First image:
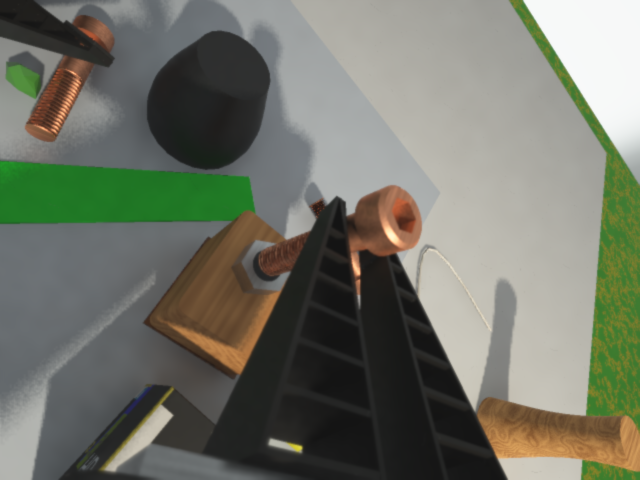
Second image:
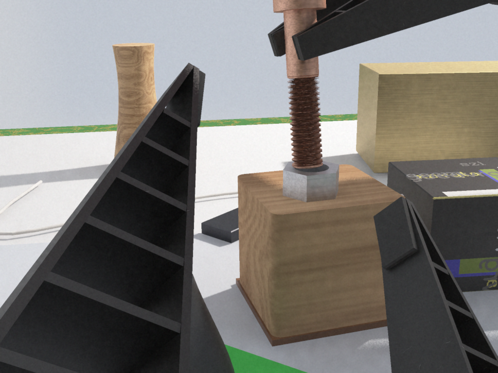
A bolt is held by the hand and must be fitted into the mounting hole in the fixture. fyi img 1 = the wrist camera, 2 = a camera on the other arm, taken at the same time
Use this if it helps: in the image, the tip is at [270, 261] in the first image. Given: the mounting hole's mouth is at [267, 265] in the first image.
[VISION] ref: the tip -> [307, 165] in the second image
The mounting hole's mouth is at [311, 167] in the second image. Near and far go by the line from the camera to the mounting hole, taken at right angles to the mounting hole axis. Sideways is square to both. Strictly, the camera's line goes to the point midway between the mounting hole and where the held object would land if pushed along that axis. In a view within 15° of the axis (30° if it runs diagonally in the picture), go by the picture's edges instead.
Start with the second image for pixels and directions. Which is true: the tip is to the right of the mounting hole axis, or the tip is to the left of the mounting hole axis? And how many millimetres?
left, 2.0 mm
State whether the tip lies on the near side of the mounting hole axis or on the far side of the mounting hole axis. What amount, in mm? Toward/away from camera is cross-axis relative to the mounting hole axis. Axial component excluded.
near side, 0.9 mm
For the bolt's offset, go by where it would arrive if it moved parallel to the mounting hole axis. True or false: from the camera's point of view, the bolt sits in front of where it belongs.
True
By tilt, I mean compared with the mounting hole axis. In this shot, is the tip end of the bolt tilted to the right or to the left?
It's tilted to the right.
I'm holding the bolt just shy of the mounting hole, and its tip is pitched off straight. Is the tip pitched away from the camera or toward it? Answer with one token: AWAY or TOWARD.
TOWARD
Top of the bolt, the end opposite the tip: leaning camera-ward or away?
Away
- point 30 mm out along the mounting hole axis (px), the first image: [297, 251]
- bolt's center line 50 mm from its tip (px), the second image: [302, 64]
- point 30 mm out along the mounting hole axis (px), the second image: [312, 108]
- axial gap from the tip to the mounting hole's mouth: 0.9 mm
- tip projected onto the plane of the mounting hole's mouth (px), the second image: [307, 167]
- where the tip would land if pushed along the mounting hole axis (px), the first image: [269, 262]
